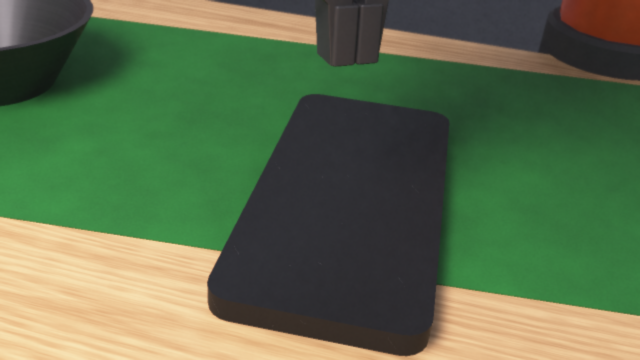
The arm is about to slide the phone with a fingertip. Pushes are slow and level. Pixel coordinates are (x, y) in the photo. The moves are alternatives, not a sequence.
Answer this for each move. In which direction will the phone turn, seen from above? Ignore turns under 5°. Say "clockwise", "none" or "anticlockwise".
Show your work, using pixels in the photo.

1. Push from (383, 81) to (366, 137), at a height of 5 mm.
Center of mass: (350, 194)
The line of the push goes through the center of mass.
That leaves almost no lever to turn it.
Answer: none

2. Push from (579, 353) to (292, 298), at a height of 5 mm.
Center of mass: (350, 194)
Looking along the push, its line passes 69 mm left of the center of mass.
Pushing on the left turns it clockwise.
Answer: clockwise

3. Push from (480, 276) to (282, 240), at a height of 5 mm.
Center of mass: (350, 194)
Looking along the push, its line passes 39 mm left of the center of mass.
Pushing on the left turns it clockwise.
Answer: clockwise

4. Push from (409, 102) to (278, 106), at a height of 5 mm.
Center of mass: (350, 194)
Looking along the push, its line passes 82 mm right of the center of mass.
Pushing on the right turns it counterclockwise.
Answer: anticlockwise

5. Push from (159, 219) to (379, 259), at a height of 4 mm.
Center of mass: (350, 194)
Looking along the push, its line passes 39 mm right of the center of mass.
Pushing on the right turns it counterclockwise.
Answer: anticlockwise

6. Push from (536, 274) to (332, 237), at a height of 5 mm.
Center of mass: (350, 194)
Looking along the push, its line passes 32 mm left of the center of mass.
Pushing on the left turns it clockwise.
Answer: clockwise

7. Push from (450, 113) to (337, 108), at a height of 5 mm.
Center of mass: (350, 194)
Looking along the push, its line passes 78 mm right of the center of mass.
Pushing on the right turns it counterclockwise.
Answer: anticlockwise

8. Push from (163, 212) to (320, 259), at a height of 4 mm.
Center of mass: (350, 194)
Looking along the push, its line passes 45 mm right of the center of mass.
Pushing on the right turns it counterclockwise.
Answer: anticlockwise
